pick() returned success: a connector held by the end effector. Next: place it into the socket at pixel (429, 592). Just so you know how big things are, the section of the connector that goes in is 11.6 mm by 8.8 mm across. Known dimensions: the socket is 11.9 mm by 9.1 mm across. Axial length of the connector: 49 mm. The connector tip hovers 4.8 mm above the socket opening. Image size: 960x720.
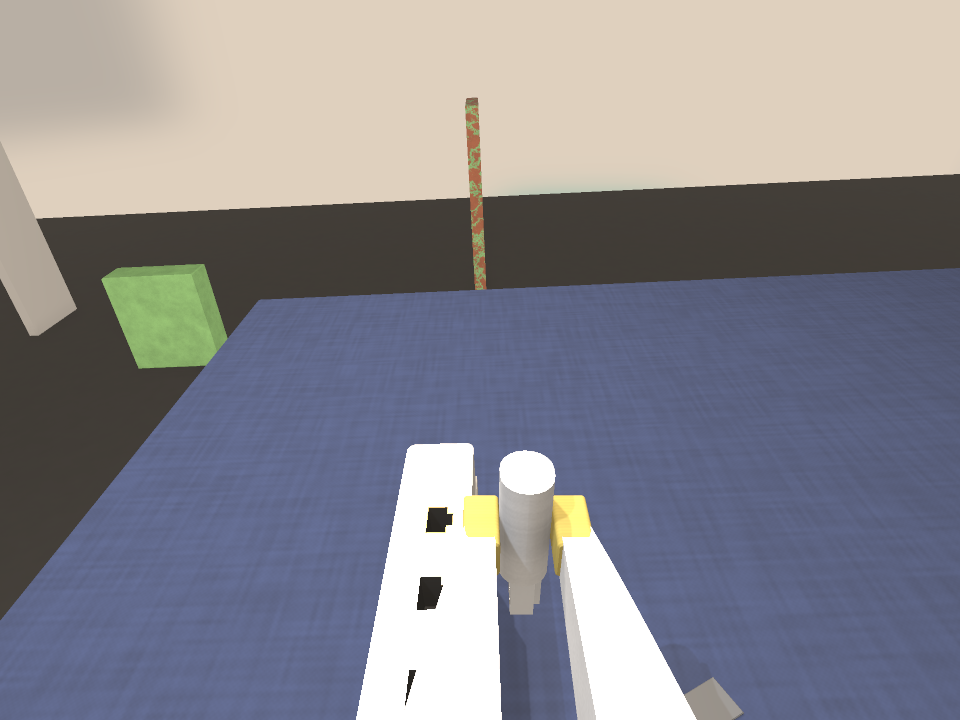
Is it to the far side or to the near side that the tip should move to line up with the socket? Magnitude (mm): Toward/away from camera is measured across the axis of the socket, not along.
8.3 mm to the far side
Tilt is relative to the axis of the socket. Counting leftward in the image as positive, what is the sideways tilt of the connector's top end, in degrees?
-3°
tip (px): [520, 597]
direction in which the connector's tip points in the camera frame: [0.00, 0.86, 0.51]
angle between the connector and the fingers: 90 degrees
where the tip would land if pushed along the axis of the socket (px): [520, 607]
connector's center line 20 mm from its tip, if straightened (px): [519, 551]
